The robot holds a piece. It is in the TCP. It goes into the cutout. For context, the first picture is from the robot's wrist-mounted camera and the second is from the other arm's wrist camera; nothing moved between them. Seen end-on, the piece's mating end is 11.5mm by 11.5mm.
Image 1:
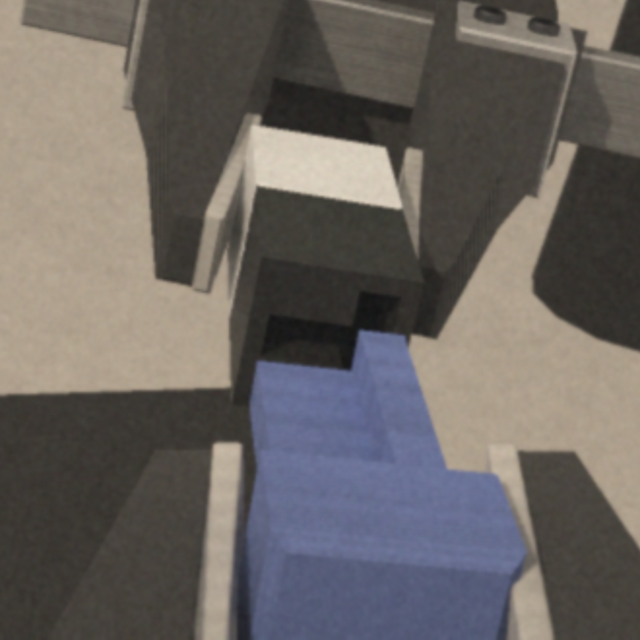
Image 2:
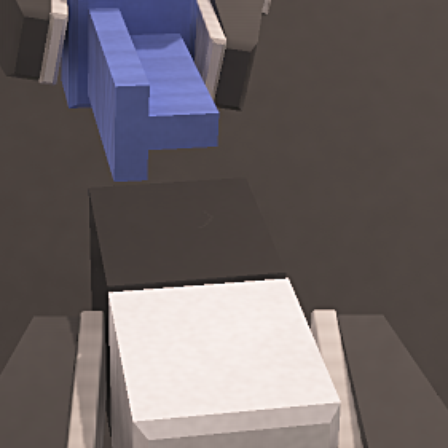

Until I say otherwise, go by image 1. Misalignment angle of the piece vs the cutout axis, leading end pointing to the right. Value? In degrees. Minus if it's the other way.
-2

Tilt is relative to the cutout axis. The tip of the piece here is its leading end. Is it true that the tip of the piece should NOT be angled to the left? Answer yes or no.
yes

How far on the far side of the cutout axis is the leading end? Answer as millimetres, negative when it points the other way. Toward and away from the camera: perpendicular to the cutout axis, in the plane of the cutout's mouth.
-5.0

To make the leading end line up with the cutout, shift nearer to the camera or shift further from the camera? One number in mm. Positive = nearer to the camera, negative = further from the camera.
-5.0

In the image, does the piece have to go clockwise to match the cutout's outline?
Yes.

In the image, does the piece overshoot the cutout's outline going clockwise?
No.
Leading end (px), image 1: (322, 391)
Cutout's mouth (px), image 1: (326, 344)
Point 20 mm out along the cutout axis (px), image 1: (342, 453)
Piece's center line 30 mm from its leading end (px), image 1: (367, 608)
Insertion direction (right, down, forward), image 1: [-0.07, -0.32, 0.94]
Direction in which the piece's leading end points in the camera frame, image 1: [-0.10, -0.32, 0.94]
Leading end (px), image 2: (166, 132)
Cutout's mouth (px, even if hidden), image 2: (167, 251)
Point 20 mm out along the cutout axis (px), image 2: (143, 162)
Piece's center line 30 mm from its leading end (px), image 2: (127, 33)
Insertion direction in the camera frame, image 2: [0.16, 0.38, -0.91]
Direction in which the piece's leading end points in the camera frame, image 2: [0.20, 0.38, -0.90]
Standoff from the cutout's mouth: 18.2 mm
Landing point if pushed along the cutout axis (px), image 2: (192, 210)
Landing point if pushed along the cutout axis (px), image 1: (310, 297)

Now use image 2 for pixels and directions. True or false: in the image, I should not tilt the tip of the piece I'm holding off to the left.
False

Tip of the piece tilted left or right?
Right

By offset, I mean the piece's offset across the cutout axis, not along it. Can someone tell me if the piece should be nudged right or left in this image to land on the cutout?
It should be nudged left.

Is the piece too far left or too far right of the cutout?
right
